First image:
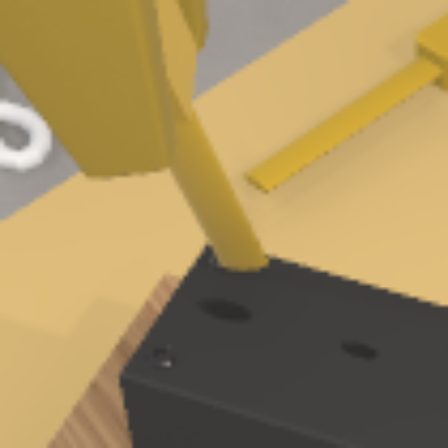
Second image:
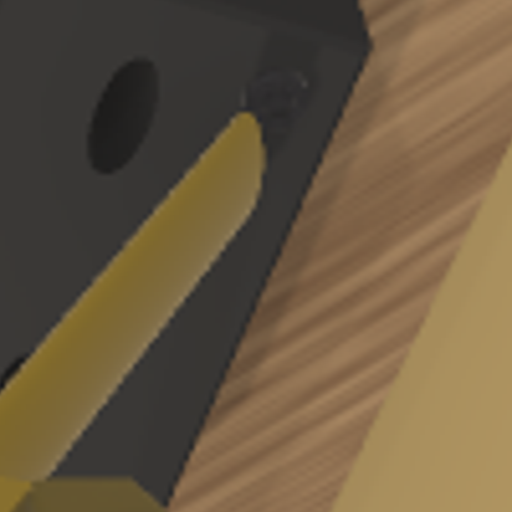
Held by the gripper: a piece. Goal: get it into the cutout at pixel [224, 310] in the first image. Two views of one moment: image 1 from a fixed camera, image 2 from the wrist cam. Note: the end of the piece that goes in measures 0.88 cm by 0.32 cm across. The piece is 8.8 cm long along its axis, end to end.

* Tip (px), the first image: [244, 262]
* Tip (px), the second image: [242, 166]
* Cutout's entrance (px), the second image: [122, 117]
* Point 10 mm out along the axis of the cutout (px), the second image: [128, 179]
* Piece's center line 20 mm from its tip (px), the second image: [159, 268]
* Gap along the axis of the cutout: 3.0 mm
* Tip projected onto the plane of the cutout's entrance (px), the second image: [239, 147]
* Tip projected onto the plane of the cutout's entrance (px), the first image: [246, 274]
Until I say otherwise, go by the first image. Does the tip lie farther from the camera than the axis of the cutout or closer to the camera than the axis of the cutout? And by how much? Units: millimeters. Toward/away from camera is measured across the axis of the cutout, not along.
8.0 mm farther
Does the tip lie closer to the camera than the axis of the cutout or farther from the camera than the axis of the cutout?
Farther
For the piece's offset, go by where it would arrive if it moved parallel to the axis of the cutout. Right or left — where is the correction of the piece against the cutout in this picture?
Left
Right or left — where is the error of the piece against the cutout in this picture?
Right
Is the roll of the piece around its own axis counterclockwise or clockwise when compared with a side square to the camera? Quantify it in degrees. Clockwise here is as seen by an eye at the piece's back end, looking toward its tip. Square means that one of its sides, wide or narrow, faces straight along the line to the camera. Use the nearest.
Hard to tell from this view: probably between 38 deg clockwise and 10 deg clockwise. I'd look again from closer, or from another side.
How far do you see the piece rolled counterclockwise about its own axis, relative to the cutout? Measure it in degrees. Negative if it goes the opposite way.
18
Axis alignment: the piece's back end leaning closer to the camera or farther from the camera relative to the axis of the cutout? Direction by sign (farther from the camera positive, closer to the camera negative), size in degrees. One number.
-20
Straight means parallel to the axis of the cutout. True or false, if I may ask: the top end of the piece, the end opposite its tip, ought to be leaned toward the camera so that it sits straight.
False
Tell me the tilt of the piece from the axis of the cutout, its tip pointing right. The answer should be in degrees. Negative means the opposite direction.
10
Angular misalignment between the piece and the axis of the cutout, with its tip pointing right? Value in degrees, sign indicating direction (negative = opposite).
10
